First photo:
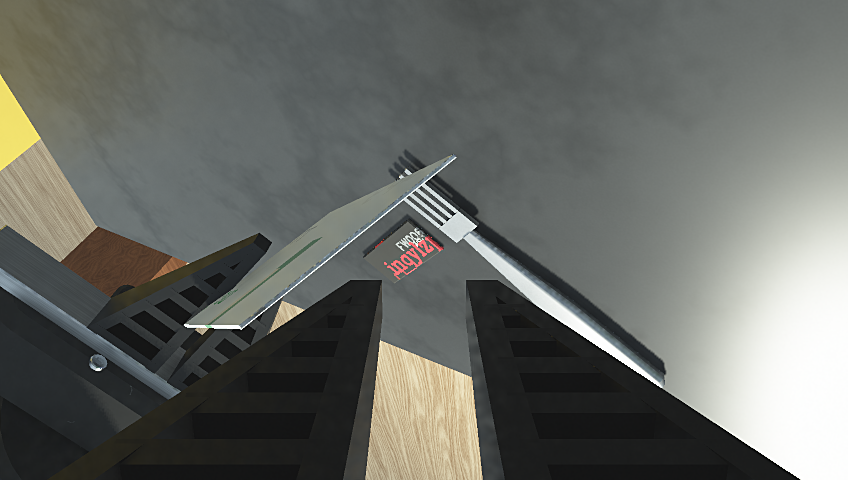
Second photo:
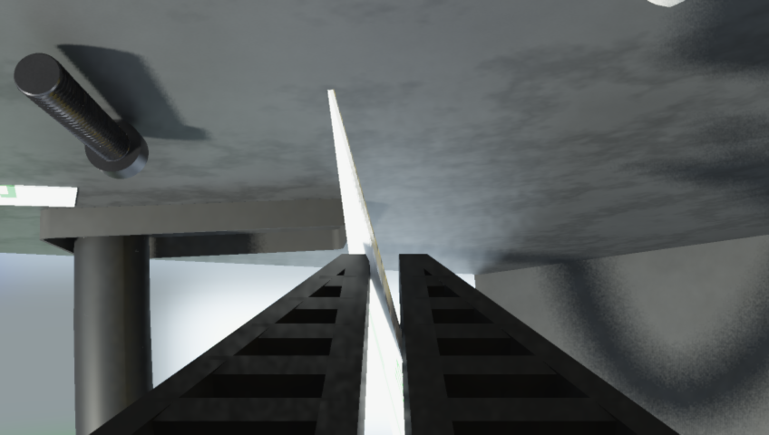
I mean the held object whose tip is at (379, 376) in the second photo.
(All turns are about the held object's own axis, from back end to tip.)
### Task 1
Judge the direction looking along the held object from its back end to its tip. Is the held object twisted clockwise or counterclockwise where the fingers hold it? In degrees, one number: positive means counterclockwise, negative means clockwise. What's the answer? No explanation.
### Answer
15
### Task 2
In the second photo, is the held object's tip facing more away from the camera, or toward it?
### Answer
away
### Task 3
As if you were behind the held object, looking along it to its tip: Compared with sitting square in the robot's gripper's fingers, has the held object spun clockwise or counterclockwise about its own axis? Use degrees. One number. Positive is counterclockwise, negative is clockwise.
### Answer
15
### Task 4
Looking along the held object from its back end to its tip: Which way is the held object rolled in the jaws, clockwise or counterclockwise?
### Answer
counterclockwise
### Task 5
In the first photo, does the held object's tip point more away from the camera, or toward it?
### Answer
toward
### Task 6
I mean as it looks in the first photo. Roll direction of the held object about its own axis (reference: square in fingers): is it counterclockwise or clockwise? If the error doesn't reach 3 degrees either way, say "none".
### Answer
clockwise
